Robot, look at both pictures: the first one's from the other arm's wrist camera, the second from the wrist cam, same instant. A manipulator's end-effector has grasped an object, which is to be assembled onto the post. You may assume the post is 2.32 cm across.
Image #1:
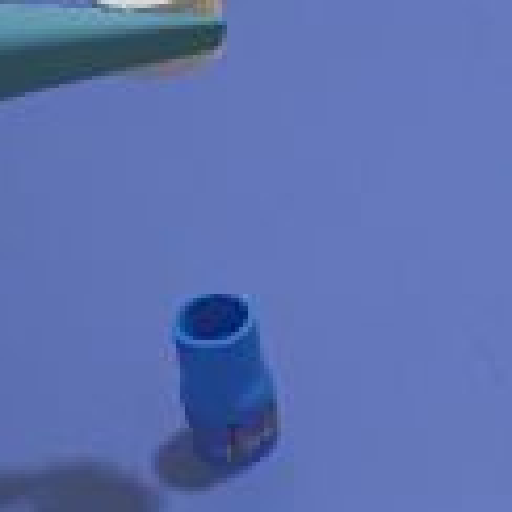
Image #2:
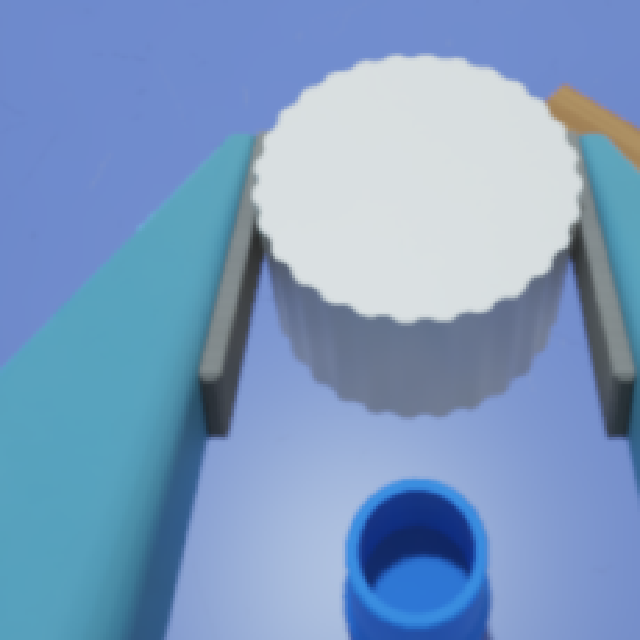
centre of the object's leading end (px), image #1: (164, 48)
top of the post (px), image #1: (213, 317)
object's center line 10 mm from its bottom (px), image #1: (157, 10)
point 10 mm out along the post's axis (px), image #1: (207, 288)
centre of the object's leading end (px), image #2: (417, 282)
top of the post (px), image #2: (416, 549)
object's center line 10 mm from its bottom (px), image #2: (417, 227)
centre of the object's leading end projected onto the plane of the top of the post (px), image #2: (417, 550)
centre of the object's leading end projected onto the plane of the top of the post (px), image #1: (212, 317)
